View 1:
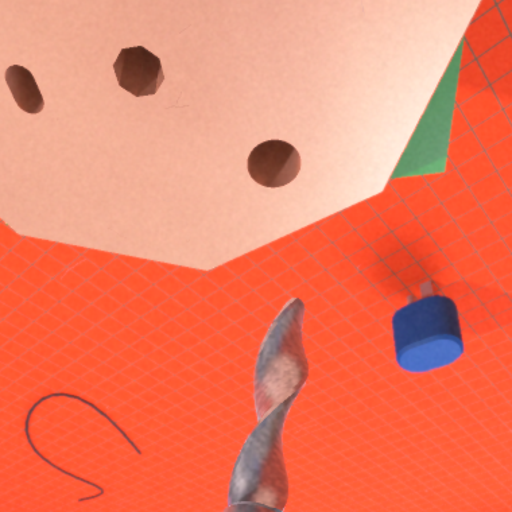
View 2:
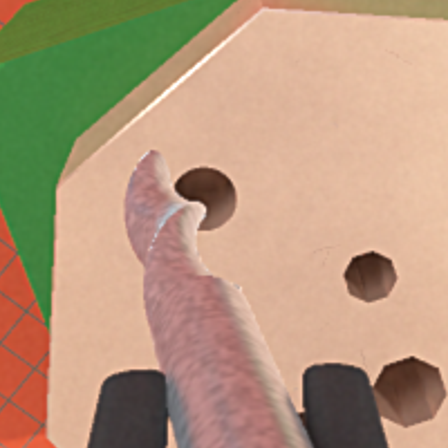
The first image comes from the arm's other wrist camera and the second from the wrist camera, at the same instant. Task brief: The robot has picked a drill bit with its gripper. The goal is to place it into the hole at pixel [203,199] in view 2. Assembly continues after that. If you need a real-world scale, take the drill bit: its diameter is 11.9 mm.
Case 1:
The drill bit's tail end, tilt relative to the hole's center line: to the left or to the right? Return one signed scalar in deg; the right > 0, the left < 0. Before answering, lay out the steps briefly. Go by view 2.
Leading end at (154, 185)
50 mm back along its center line: (198, 316)
If it were straight, that would be at (130, 323)
The difference has a component of 66.9 px to the right
At about 8.51 px/mm, that's 66.9 / 8.51 = 7.9 mm
Its tail end leans asin(7.9 / 50) = 9° that way, so its leading end points to the left
Answer: 9

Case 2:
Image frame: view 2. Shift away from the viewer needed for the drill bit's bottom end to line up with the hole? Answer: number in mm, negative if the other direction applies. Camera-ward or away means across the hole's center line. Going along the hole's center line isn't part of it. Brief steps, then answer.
View 2: leading end at (154, 185), hole at (203, 199)
View 1: leading end at (292, 315), hole at (273, 164)
Let g be the gap along the axis, d the offset away from view 2's camera, and s the offset to the right in view 2
s ≈ -8.7 mm
In view 2 it looks -1.9 mm out along the axis: 0.33 g + 0.94 d + 0.06 s = -1.9
In view 1 it looks 31.6 mm out along the axis: 0.59 g - 0.76 d - 0.26 s = 31.6
Solving: g = 32.9 mm, d = -13.0 mm
Answer: 13.0

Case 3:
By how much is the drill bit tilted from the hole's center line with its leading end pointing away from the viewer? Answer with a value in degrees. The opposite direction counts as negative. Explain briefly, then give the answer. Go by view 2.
Leading end at (154, 185)
50 mm back along its center line: (198, 316)
If it were straight, that would be at (130, 323)
The difference has a component of 10.4 px toward the viewer
At about 8.0 px/mm, that's 10.4 / 8.0 = 1.3 mm
Its tail end leans asin(1.3 / 50) = 1° that way, so its leading end points away from the viewer
Answer: 1
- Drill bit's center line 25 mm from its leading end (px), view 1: (275, 403)
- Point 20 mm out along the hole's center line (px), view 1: (274, 224)
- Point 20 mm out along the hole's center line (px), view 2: (202, 238)
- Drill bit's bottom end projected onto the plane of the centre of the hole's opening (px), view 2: (164, 128)
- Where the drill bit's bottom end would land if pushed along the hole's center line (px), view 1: (290, 216)

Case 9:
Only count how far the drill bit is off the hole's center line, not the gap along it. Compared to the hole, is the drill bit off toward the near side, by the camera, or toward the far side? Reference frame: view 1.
Toward the far side, 15.2 mm.
